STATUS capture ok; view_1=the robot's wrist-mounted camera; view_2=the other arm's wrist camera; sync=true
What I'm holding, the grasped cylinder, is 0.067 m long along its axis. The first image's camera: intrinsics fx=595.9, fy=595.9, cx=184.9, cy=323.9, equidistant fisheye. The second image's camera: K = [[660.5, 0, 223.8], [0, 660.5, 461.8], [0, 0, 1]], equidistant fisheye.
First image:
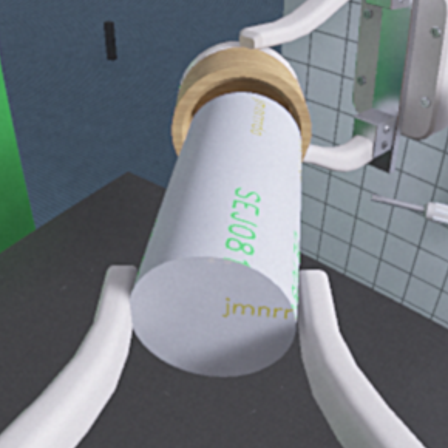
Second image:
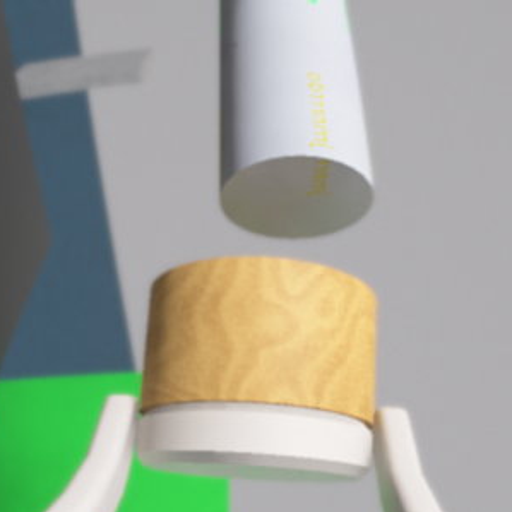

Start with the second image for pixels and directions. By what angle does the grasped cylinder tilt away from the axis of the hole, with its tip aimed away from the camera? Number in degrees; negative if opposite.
-6

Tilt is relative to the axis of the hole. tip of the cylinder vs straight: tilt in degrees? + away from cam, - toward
-6°

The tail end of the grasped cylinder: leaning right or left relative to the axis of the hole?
left

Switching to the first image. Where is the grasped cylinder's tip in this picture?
[243, 144]

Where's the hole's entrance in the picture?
[242, 132]

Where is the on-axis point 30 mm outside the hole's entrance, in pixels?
[244, 177]

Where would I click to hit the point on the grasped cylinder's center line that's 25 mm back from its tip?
[234, 194]

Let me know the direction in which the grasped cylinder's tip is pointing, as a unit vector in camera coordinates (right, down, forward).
[0.16, -0.71, 0.69]

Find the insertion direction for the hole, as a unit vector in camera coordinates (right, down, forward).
[0.06, -0.66, 0.75]

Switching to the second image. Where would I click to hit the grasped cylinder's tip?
[296, 201]

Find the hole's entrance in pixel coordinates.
[263, 299]

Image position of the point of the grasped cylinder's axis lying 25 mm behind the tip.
[290, 109]

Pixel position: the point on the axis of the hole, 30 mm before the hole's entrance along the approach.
[270, 164]

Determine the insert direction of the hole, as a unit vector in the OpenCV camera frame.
[-0.07, 0.99, -0.08]

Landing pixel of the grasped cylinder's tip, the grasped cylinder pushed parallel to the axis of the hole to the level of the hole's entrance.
[292, 301]

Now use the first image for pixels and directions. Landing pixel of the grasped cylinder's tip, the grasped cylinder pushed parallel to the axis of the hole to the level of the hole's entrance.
[241, 116]
